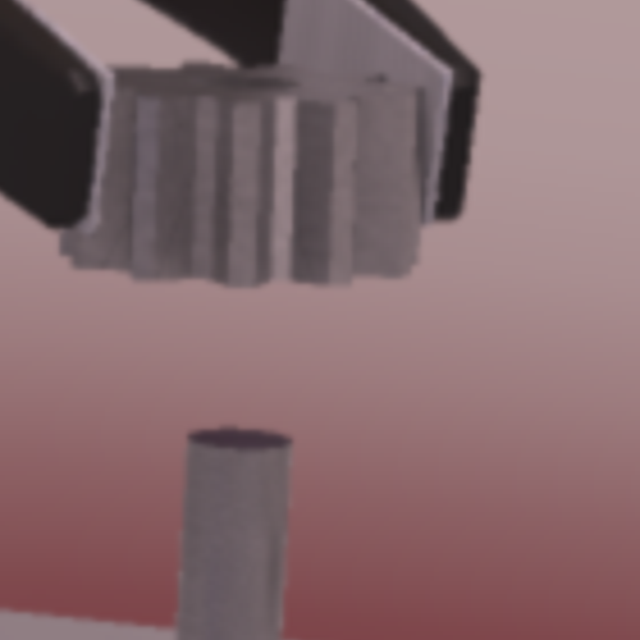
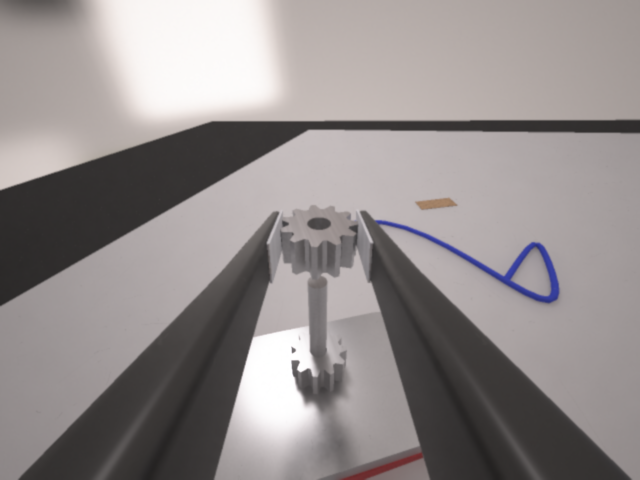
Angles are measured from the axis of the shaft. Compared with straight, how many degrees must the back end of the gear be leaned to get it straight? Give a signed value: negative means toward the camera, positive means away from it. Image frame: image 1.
-2°
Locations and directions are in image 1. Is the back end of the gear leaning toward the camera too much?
No
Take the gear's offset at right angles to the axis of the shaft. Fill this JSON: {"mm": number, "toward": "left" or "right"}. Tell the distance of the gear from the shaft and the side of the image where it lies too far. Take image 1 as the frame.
{"mm": 1, "toward": "left"}
